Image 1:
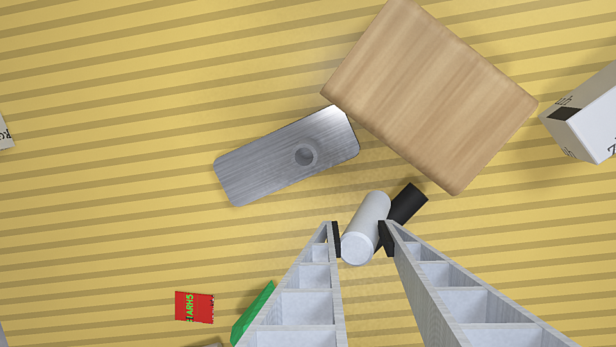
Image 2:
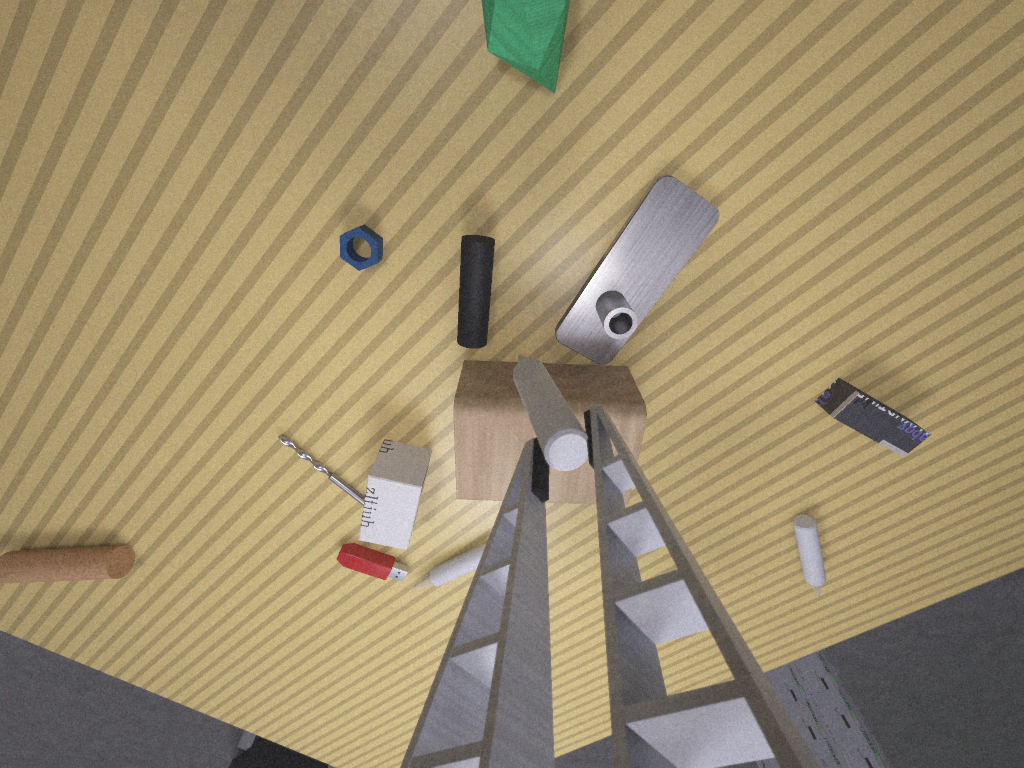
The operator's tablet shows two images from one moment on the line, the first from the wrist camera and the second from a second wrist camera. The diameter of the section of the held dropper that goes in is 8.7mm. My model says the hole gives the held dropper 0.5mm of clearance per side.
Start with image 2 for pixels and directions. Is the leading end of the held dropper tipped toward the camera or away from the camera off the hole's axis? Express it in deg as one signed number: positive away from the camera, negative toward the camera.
4
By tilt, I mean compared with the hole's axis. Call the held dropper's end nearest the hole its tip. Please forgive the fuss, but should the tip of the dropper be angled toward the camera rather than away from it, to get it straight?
Yes
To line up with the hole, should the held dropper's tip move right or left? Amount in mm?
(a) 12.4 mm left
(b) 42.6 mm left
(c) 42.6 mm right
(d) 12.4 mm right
c
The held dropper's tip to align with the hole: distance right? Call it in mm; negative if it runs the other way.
42.6
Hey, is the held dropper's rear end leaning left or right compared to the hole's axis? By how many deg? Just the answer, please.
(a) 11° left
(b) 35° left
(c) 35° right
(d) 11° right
d
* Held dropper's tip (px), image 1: (382, 192)
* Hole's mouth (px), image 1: (304, 156)
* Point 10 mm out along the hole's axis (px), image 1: (302, 160)
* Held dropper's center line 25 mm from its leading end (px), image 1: (375, 206)
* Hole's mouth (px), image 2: (620, 323)
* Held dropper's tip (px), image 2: (520, 356)
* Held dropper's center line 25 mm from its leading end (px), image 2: (531, 378)
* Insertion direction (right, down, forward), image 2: [0.02, -0.49, 0.87]
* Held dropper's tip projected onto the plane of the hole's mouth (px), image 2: (520, 345)
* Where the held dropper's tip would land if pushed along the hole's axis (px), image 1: (380, 187)
